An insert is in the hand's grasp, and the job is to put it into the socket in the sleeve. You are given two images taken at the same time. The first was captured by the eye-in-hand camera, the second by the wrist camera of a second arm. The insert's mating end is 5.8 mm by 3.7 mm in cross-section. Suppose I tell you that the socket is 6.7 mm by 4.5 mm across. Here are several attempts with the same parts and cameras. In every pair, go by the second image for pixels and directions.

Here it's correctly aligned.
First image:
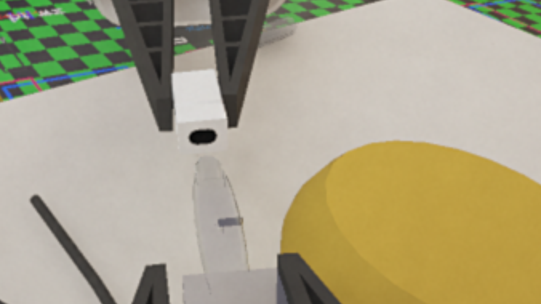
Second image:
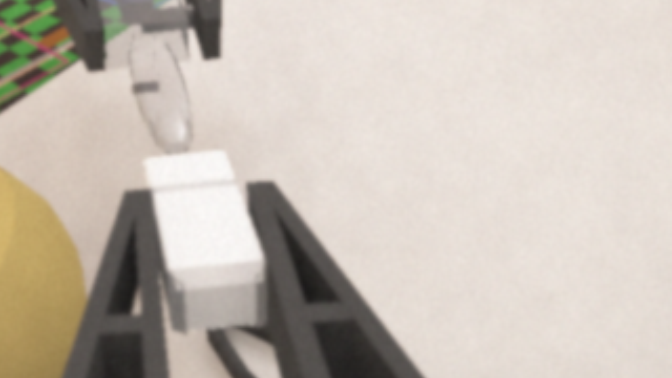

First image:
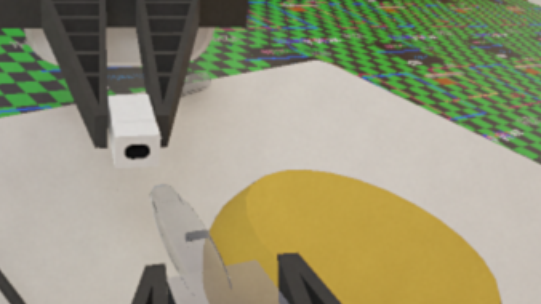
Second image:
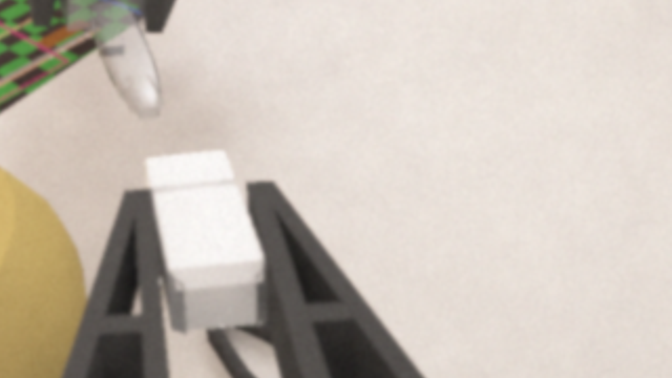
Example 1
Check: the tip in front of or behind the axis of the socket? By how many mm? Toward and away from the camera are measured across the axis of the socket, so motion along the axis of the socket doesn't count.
1.5 mm in front
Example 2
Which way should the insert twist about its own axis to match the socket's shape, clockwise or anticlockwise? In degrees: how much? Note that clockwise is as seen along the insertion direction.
5° clockwise
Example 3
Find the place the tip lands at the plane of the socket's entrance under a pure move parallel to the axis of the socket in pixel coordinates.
[164, 178]

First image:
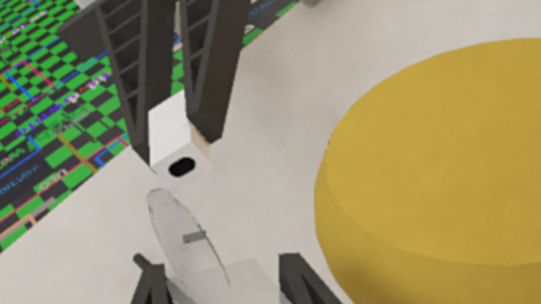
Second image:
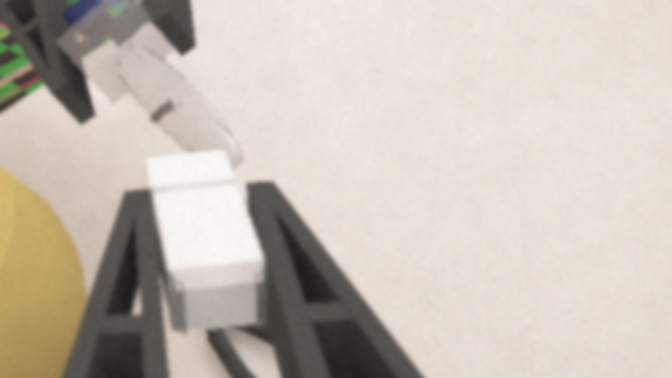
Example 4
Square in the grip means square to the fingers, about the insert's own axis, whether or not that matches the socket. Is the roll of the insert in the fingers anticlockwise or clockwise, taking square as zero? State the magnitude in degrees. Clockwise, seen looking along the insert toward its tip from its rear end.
1° anticlockwise
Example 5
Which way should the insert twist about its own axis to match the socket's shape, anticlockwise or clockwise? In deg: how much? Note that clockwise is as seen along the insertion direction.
31° anticlockwise
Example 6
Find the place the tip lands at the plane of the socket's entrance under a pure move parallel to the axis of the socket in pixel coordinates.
[238, 178]
